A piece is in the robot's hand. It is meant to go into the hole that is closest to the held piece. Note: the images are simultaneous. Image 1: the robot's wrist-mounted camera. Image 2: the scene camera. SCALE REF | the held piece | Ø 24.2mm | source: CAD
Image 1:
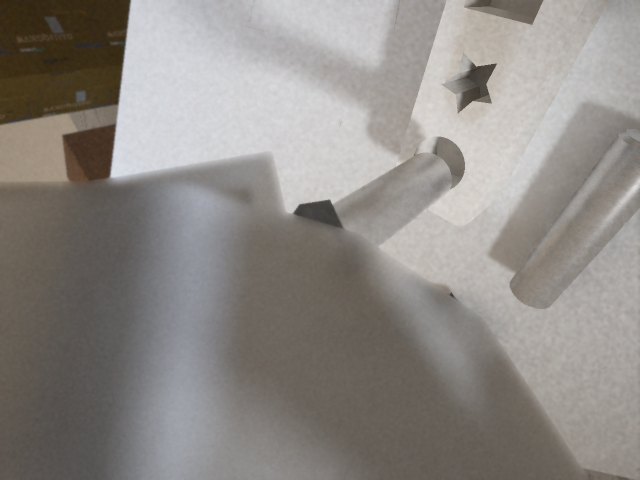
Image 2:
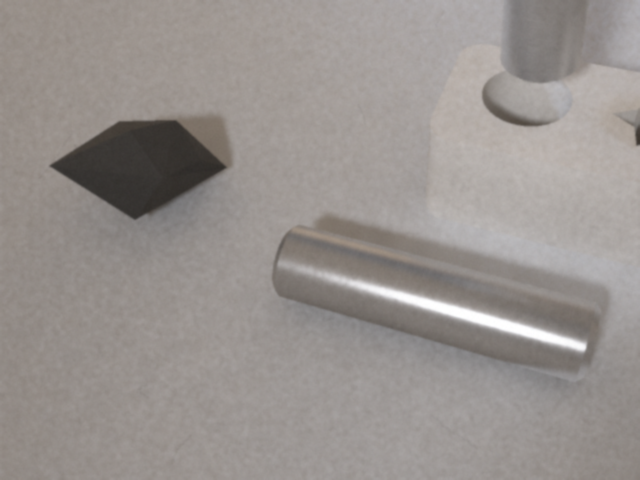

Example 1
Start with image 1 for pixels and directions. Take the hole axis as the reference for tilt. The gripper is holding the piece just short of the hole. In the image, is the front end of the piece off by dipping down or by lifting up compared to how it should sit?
up
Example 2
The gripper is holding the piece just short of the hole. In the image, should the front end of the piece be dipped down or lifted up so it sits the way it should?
down
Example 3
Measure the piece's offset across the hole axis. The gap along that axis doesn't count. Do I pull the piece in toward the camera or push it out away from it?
Push it out away from the camera, 5.5 mm.
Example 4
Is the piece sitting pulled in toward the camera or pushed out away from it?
Pulled in toward the camera, 5.5 mm.
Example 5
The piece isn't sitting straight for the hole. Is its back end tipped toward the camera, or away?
Away
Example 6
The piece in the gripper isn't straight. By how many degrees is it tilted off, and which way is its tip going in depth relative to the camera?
2.5°, tip toward the camera
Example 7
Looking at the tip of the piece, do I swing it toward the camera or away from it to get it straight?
Away
